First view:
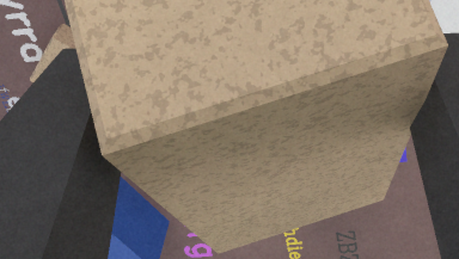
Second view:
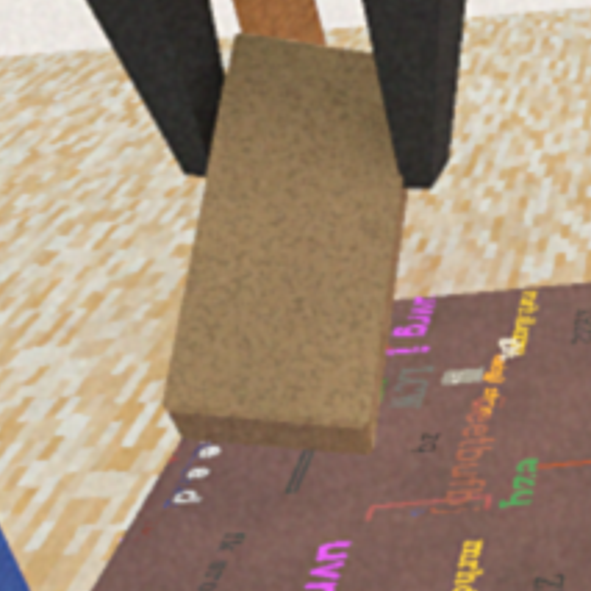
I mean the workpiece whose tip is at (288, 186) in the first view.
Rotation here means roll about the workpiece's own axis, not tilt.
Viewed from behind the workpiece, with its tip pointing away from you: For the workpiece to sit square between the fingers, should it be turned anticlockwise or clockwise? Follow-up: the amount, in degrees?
15 degrees clockwise

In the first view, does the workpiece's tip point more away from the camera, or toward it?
Away

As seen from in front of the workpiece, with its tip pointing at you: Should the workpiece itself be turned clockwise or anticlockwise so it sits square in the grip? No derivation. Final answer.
Anticlockwise
